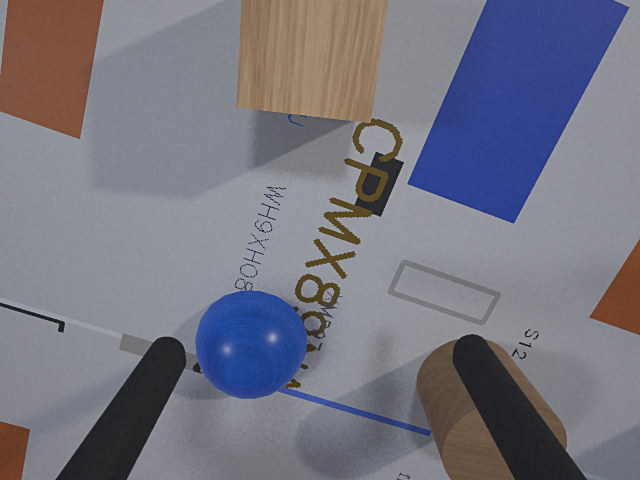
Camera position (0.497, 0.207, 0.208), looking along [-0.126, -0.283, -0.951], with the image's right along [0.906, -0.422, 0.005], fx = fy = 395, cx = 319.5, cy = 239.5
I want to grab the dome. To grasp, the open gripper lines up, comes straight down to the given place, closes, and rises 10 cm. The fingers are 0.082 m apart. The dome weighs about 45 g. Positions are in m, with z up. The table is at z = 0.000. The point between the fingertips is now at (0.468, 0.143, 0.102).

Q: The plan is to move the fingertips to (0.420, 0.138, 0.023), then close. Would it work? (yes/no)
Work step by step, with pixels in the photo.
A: Open fingertips: (160, 305) and (318, 304)
Their height above the table: 0.023 m
Way in: clear.
Between the pads: nothing. They close 0.005 m to the side of it.
Answer: no

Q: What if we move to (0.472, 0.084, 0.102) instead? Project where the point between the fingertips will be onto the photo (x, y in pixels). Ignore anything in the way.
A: (400, 478)

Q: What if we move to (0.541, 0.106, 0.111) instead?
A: (603, 376)

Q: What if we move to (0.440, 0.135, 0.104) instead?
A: (251, 406)

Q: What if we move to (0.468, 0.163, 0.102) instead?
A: (290, 297)

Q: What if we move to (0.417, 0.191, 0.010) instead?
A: (190, 210)

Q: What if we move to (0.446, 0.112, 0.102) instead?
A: (298, 445)

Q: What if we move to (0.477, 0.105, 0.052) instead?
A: (372, 344)
